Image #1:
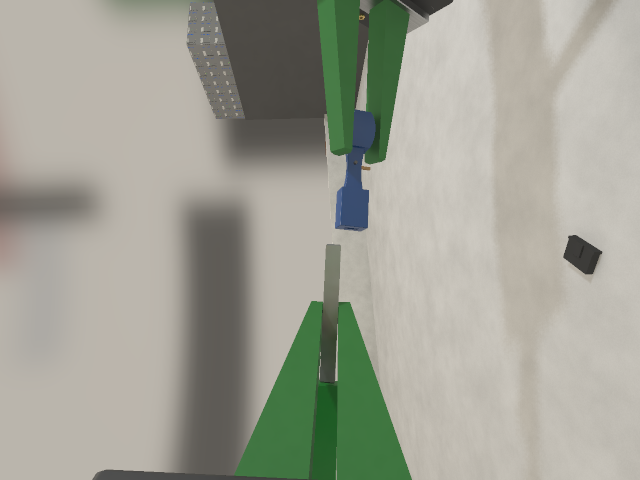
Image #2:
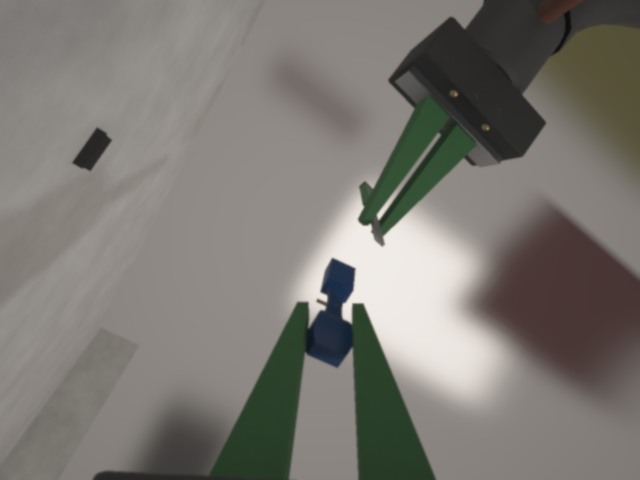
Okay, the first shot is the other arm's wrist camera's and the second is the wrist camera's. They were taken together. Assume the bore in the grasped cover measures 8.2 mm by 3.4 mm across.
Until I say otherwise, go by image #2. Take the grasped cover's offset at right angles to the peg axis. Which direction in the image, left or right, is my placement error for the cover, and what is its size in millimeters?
Left, 26.4 mm
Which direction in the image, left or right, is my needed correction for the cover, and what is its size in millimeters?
Right, 26.4 mm
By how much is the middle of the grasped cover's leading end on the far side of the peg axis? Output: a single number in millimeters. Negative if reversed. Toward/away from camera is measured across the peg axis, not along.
10.5
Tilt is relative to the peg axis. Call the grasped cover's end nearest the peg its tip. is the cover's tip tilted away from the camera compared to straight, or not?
no
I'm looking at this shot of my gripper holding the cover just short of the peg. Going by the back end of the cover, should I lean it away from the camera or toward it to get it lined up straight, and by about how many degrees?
Toward the camera, 4°
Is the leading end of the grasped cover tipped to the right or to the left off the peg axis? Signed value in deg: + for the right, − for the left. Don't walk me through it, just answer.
5
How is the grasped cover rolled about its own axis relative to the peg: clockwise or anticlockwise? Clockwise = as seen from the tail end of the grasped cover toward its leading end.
anticlockwise
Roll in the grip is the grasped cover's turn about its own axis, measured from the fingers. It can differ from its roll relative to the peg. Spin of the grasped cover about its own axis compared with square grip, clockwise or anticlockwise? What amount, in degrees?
25 degrees clockwise
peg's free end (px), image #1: (333, 244)
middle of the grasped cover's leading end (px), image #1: (351, 228)
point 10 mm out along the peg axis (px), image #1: (334, 224)
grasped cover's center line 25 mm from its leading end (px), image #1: (353, 187)
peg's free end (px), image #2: (379, 242)
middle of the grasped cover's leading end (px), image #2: (340, 269)
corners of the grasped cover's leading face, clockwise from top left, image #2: (332, 256), (356, 267), (347, 281), (324, 270)
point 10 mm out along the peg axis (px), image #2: (381, 249)
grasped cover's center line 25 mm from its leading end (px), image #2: (336, 293)
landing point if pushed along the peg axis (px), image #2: (340, 261)
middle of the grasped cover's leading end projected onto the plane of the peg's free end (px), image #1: (350, 246)
